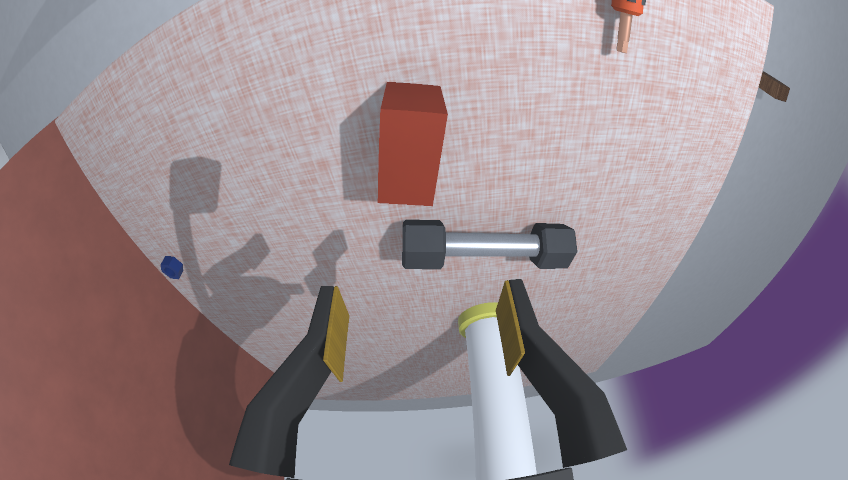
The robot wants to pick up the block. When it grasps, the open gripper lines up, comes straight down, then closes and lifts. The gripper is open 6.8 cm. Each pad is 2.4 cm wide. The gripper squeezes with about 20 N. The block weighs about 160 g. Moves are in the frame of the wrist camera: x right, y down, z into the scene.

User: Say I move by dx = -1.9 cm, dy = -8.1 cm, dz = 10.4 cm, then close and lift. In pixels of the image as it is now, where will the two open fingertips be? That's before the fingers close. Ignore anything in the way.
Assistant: (354, 171) and (442, 167)

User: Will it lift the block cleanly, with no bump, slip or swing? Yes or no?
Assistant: Yes

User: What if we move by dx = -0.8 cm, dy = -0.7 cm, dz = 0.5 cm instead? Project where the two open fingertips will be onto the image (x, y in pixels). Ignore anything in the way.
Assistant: (330, 283) and (481, 278)

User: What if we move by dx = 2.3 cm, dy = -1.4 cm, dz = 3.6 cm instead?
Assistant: (401, 264) and (524, 259)

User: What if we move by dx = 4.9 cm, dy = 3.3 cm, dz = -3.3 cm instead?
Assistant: (463, 410) and (625, 382)

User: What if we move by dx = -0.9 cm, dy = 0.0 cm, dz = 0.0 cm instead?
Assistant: (324, 300) and (479, 296)
